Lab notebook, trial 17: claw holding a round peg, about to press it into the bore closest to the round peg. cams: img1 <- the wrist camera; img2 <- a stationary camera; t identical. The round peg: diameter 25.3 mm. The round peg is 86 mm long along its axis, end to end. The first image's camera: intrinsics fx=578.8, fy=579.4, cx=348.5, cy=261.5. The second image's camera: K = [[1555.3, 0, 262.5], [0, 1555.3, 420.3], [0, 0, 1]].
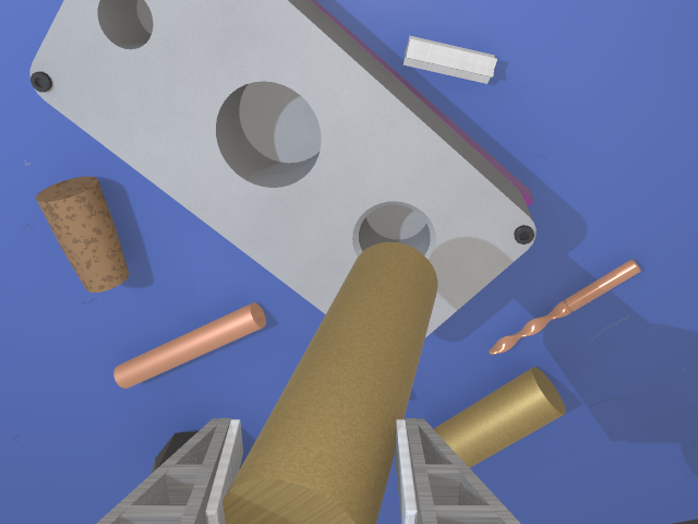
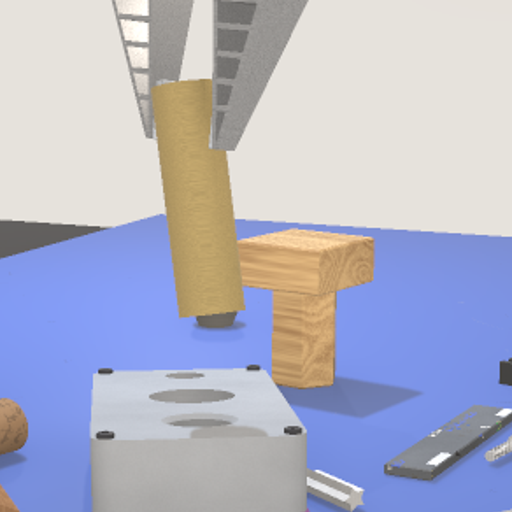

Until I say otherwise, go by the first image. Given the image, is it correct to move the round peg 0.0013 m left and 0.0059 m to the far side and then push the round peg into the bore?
Not yet. Swing the round peg's rear end 8 degrees right, pivoting on its tip. Then make that move, and guide it straight in.
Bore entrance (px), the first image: (393, 240)
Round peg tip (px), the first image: (393, 281)
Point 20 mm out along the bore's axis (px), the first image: (391, 266)
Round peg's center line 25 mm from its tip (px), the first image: (374, 329)
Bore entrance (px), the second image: (199, 419)
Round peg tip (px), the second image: (212, 313)
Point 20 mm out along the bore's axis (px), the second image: (199, 367)
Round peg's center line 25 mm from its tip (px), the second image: (204, 247)
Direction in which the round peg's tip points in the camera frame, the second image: [0.12, 0.99, 0.08]
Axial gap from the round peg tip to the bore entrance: 0.0400 m
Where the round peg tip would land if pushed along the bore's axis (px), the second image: (213, 418)
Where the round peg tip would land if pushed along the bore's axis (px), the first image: (399, 225)
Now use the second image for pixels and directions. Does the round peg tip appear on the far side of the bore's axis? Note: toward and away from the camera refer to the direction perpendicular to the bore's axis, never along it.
Yes
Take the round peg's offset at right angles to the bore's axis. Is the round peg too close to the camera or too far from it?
Too far
